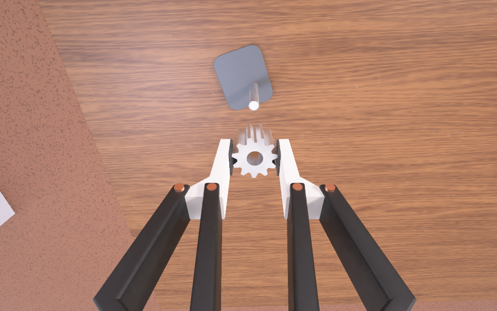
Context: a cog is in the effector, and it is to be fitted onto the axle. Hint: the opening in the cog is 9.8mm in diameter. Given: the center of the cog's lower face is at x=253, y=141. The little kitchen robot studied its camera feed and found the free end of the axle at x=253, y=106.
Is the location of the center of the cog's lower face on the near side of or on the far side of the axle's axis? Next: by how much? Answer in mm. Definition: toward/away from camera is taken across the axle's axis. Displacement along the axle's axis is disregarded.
Far side, 1.5 mm
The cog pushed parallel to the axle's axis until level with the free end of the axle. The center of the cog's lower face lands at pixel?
x=253, y=107
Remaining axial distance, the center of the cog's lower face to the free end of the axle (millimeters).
Can't tell exactly at this size: roughly 63 to 87 mm. A closer look would settle it.
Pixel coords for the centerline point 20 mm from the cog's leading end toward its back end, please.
x=254, y=156
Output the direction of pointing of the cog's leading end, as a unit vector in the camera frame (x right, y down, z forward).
[-0.04, -0.49, 0.87]
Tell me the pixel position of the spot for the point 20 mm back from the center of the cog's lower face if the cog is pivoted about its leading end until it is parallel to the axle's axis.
x=253, y=156
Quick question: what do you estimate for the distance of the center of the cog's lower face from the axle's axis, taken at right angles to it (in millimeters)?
1.5 mm
